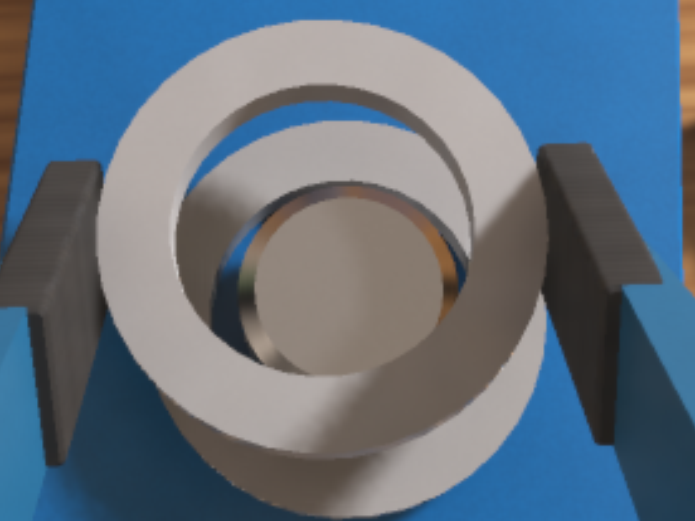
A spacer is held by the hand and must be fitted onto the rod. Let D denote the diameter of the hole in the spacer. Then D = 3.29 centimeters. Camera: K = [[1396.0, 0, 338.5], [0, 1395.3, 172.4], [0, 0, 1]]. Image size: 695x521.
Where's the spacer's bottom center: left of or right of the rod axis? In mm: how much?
3.0 mm left
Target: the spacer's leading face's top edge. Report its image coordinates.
(323, 38)
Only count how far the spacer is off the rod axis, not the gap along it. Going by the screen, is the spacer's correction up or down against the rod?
The correction is down on the screen.
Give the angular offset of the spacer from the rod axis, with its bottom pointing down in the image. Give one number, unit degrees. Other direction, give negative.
2
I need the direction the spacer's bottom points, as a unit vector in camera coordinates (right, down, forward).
[0.00, 0.32, 0.95]
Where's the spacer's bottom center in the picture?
(322, 238)
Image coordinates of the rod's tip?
(349, 288)
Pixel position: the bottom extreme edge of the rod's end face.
(349, 382)
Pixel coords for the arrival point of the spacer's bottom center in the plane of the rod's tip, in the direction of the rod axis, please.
(322, 245)
